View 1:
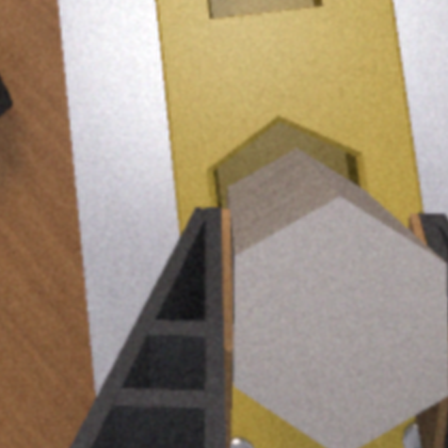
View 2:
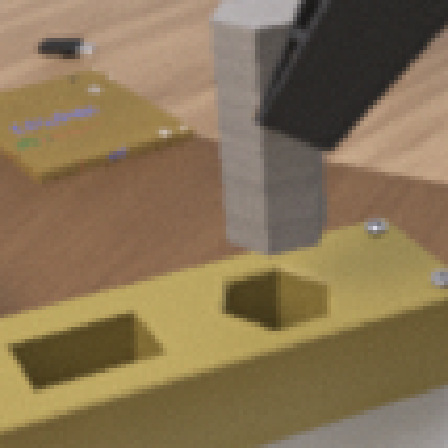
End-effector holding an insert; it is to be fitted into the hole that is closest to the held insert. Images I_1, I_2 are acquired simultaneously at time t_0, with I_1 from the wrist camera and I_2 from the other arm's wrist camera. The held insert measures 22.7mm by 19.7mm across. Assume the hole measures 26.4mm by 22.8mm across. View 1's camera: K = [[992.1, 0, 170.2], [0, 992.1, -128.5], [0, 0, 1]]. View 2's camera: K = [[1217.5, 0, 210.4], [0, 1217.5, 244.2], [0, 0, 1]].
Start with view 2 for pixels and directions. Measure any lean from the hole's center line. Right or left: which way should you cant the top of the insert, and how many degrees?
Right, 3 degrees
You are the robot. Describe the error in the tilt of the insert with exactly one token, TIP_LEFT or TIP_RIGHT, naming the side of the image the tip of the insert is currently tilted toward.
TIP_RIGHT
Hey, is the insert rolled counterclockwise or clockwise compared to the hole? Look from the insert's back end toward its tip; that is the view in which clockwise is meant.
Clockwise
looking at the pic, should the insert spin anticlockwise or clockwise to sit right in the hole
anticlockwise
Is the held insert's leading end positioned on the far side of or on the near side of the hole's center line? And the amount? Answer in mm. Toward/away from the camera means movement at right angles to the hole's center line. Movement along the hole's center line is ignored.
Far side, 0.1 mm
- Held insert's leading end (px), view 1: (296,231)
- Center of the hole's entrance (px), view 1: (290,208)
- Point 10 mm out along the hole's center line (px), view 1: (293,221)
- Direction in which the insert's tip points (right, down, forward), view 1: [0.04, 0.18, 0.98]
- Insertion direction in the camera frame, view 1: [0.07, 0.14, 0.99]
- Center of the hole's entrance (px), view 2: (277,295)
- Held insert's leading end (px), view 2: (277,230)
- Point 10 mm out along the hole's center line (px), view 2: (277,256)
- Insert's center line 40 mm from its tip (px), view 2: (267,54)
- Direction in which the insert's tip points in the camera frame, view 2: [0.08, 0.87, 0.48]
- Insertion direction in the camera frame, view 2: [0.03, 0.87, 0.49]
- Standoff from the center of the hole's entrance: 16.3 mm
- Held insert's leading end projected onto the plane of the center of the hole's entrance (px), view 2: (277,295)
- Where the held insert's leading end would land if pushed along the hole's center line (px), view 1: (290,208)
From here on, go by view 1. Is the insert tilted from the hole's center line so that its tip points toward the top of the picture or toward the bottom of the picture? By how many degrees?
Down, 3°
